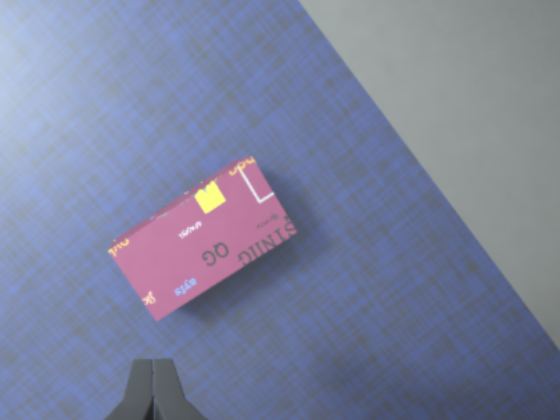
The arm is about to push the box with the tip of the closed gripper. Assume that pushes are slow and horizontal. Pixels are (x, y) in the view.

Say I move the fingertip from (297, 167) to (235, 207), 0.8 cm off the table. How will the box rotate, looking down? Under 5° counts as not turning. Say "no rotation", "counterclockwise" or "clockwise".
no rotation
